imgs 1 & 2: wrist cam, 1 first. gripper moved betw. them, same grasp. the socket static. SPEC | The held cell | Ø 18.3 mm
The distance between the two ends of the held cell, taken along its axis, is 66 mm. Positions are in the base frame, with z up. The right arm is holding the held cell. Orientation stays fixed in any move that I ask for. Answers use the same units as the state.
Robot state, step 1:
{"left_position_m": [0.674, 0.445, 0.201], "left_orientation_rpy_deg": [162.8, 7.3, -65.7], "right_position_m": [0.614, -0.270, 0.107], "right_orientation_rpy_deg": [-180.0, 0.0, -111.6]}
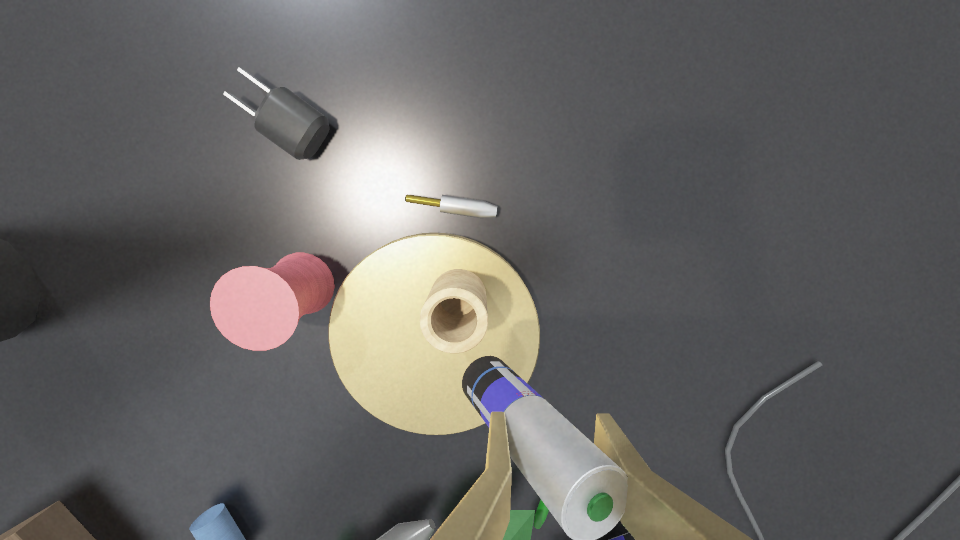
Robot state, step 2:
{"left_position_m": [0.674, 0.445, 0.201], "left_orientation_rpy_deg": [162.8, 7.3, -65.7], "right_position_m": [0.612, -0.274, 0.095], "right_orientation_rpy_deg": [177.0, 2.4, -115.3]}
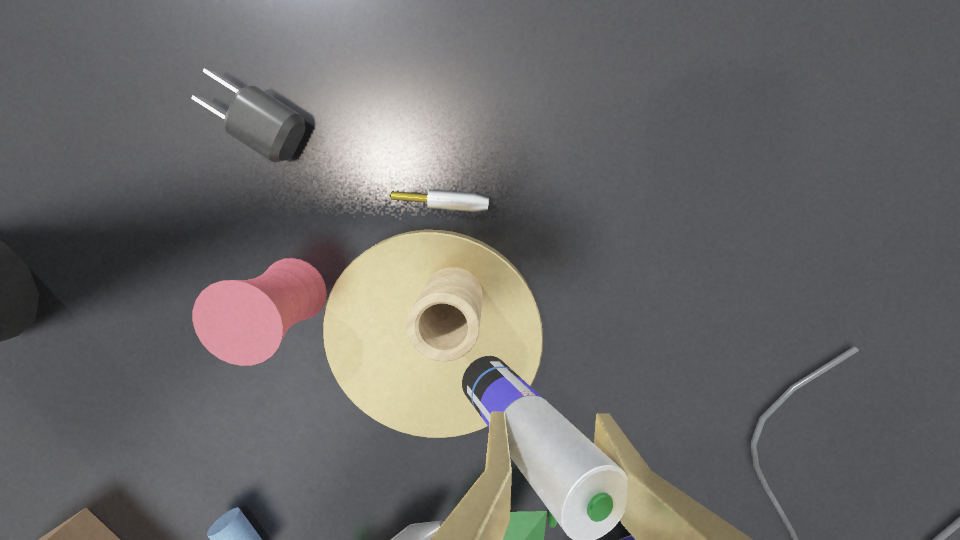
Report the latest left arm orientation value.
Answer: [162.8, 7.3, -65.7]

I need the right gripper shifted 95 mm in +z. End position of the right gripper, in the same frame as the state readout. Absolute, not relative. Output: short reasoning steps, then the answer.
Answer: Now at [0.612, -0.274, 0.095]
Move by [0.000, 0.000, 0.095]
x: 0.612 + 0.000 = 0.612
y: -0.274 + 0.000 = -0.274
z: 0.095 + 0.095 = 0.190
Final answer: [0.612, -0.274, 0.190]

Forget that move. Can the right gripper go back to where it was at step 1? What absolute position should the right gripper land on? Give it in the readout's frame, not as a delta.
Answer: [0.614, -0.270, 0.107]
